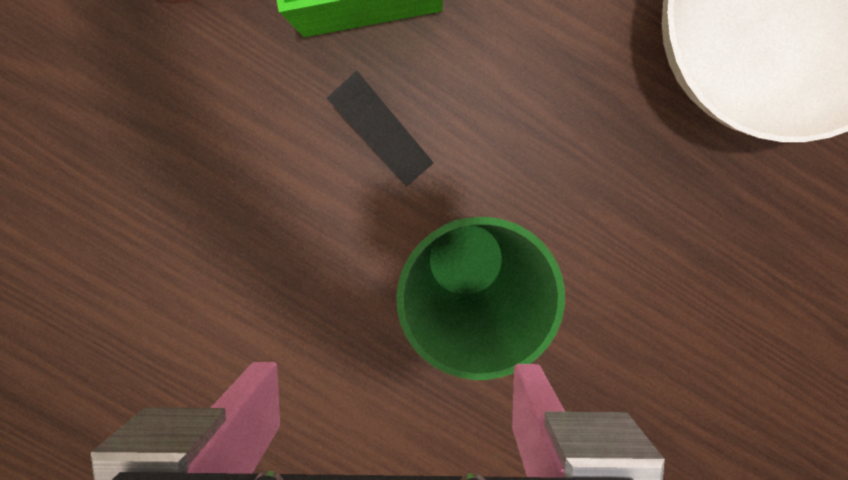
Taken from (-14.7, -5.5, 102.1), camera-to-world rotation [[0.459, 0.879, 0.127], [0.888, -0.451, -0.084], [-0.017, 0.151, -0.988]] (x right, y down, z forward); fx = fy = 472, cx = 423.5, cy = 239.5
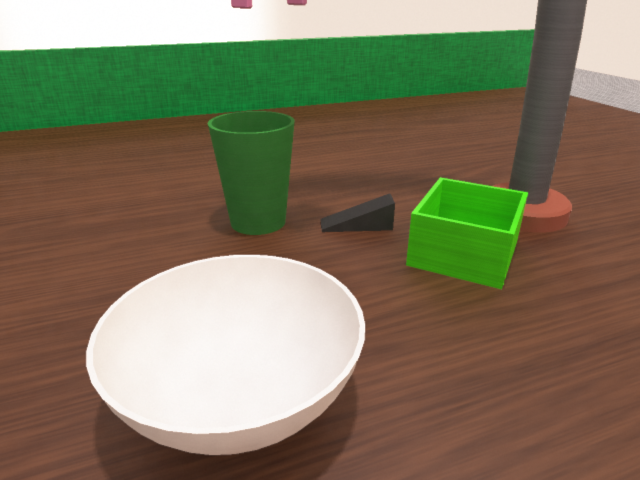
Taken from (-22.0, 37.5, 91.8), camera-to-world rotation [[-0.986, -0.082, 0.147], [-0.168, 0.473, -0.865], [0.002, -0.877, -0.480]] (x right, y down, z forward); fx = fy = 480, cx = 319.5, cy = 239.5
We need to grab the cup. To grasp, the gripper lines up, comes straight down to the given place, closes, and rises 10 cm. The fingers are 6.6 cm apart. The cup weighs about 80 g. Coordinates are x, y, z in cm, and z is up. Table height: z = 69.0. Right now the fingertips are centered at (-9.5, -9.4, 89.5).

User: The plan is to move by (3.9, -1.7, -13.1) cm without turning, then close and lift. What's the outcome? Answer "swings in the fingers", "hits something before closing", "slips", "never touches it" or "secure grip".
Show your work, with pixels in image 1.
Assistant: Open fingertips: (361, 354) and (476, 355)
Their height above the table: 7.4 cm
Way in: a finger hits the cup at (485, 378).
Answer: hits something before closing
